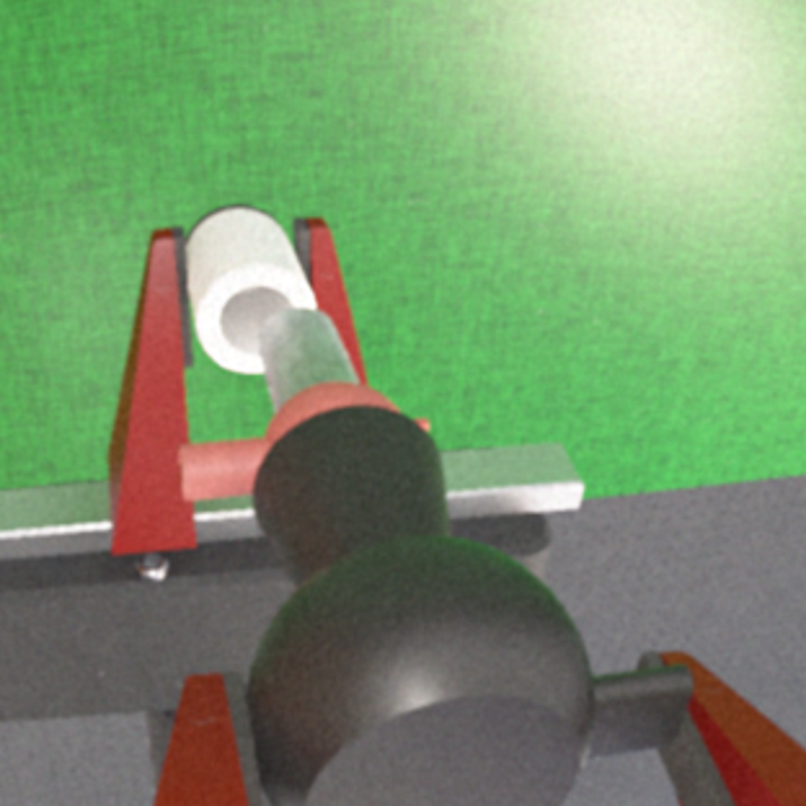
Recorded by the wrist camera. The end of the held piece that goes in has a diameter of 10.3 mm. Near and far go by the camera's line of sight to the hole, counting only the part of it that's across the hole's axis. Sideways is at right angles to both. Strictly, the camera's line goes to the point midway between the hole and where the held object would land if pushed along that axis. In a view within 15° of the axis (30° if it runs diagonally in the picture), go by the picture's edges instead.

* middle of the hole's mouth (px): (257, 321)
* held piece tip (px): (296, 340)
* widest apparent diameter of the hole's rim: 79 px
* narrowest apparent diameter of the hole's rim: 70 px
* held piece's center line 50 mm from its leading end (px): (387, 604)
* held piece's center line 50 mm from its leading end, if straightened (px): (387, 604)
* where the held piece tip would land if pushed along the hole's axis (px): (286, 312)
